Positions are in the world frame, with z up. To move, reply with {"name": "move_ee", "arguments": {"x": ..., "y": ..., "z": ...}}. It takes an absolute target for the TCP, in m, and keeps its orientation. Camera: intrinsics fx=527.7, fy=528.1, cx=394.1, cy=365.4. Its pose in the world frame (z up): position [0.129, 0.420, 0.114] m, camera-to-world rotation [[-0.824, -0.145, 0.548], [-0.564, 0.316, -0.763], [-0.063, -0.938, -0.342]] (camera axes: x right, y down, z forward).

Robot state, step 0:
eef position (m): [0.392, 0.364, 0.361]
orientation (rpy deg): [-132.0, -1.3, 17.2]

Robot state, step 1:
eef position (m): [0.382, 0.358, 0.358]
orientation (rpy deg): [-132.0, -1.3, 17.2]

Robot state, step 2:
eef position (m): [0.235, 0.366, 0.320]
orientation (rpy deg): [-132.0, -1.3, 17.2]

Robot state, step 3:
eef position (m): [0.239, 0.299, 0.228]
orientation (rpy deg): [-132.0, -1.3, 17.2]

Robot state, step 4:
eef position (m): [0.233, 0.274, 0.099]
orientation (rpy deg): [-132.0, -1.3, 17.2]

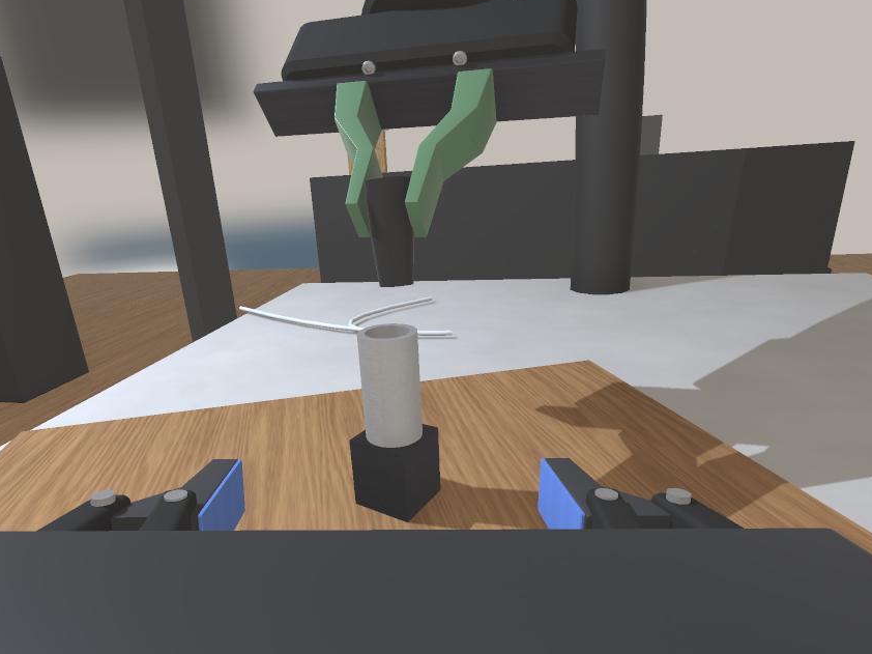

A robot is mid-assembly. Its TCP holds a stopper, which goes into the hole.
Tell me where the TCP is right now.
[0.233, 0.274, 0.099]

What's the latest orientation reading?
[-132.0, -1.3, 17.2]

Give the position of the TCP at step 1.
[0.382, 0.358, 0.358]

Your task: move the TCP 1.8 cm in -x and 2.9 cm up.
{"name": "move_ee", "arguments": {"x": 0.215, "y": 0.274, "z": 0.128}}
